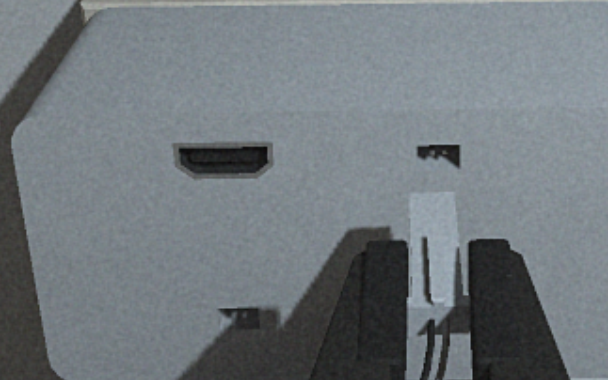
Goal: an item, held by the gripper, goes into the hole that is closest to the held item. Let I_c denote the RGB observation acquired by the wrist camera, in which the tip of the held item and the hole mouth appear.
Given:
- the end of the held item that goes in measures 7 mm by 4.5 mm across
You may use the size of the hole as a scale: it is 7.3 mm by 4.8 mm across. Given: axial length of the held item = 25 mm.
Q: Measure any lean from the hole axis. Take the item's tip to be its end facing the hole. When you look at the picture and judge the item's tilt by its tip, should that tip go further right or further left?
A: The tip should go further right.

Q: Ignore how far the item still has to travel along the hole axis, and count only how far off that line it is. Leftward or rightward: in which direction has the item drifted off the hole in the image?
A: Leftward

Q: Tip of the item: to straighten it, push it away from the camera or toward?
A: Away

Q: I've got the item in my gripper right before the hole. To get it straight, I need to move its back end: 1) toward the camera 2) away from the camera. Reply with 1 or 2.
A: 1
